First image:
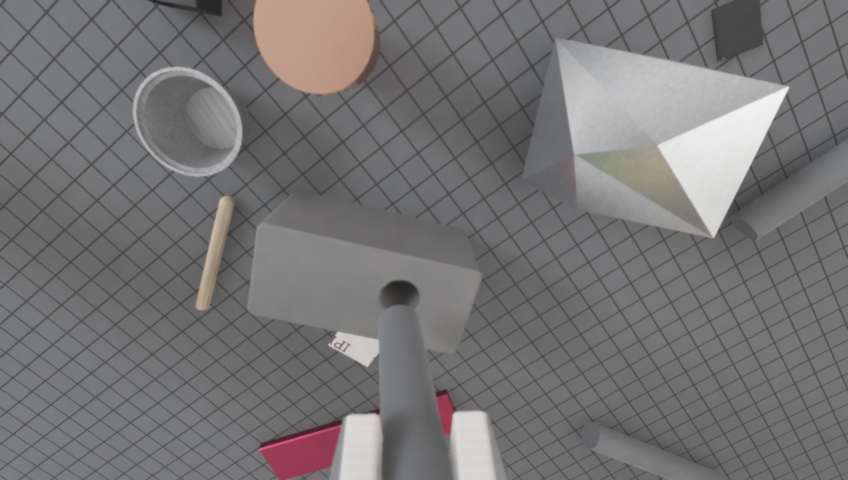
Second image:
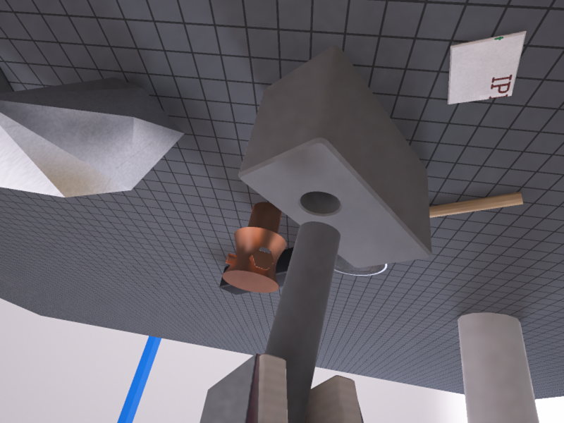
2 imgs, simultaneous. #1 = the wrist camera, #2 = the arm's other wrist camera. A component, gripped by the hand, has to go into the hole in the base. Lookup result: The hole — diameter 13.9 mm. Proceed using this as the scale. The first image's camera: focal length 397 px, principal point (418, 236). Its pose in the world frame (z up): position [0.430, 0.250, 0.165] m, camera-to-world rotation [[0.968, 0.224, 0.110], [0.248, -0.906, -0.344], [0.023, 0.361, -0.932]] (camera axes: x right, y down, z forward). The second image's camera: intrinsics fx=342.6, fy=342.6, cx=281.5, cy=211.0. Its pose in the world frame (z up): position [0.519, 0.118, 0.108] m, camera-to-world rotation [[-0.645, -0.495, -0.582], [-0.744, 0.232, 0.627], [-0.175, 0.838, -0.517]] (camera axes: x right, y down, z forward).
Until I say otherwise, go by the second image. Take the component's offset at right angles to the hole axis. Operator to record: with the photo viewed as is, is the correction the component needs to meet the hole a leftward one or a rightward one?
Leftward

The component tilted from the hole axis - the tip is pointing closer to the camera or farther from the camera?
Farther

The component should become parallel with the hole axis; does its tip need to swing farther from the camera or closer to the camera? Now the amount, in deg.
2° closer

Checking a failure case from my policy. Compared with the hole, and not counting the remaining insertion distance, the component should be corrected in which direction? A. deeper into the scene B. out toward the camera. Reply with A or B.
A

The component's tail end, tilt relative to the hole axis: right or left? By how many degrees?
5° left
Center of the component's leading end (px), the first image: (399, 323)
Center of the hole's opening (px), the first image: (400, 298)
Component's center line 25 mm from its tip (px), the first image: (405, 375)
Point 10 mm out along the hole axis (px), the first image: (399, 314)
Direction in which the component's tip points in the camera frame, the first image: [-0.11, -0.34, 0.94]
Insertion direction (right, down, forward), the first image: [-0.02, -0.36, 0.93]
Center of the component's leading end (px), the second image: (319, 233)
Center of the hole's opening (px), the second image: (319, 204)
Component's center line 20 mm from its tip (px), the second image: (305, 291)
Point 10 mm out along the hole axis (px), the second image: (316, 229)
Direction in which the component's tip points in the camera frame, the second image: [0.26, -0.81, 0.53]
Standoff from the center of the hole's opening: 12.1 mm
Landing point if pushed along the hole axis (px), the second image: (323, 202)
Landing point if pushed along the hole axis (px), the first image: (399, 304)
